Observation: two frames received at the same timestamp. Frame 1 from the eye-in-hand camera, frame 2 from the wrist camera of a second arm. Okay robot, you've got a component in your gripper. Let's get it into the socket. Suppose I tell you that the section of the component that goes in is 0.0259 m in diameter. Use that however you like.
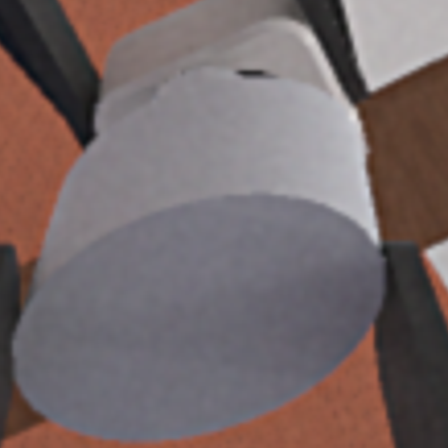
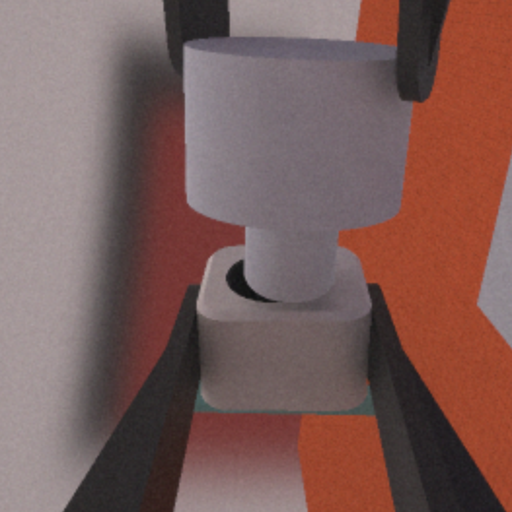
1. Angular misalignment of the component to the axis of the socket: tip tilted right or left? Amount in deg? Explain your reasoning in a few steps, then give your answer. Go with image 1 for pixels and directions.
Tip at [210, 124]
50 mm back along its center line: [199, 262]
If it were straight, that would be at [214, 262]
The difference has a component of 14.7 px left
At about 6.3 px/mm, that's 14.7 / 6.3 = 2.3 mm
Its back end leans asin(2.3 / 50) = 3° that way, so its tip points right
Answer: 3° right
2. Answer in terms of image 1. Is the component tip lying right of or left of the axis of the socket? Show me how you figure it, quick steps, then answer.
Tip at [210, 124], socket at [244, 134]
Gap along the axis ≈ 3.3 mm
Pushed straight in, it lands at [210, 117]
Its miss has a component of 33.7 px left
Scale that way ≈ 4.91 px/mm
Offset = 33.7 / 4.91 = 6.9 mm
Answer: Left
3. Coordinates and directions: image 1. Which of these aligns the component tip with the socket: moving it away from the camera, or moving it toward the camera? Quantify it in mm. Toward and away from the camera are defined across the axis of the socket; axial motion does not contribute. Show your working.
Image 1: tip at [210, 124], socket at [244, 134]
Image 2: tip at [289, 277], socket at [273, 275]
Let g be the gap along the axis, d the offset away from image 1's camera, and s the offset to the right in image 1
s ≈ -6.9 mm
In image 1 it looks -2.5 mm out along the axis: 0.44 g + 0.9 d + 0.03 s = -2.5
In image 2 it looks -0.5 mm out along the axis: 0.86 g + 0.47 d + 0.2 s = -0.5
Solving: g = 3.3 mm, d = -4.2 mm
Answer: 4.2 mm away
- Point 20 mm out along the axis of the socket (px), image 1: [249, 182]
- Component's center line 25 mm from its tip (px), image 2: [293, 197]
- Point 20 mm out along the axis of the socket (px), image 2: [272, 214]
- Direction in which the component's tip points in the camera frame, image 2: [-0.04, 0.95, 0.32]
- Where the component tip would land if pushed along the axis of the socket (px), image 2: [289, 287]
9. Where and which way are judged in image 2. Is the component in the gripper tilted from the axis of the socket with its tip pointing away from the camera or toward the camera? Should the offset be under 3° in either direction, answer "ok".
ok
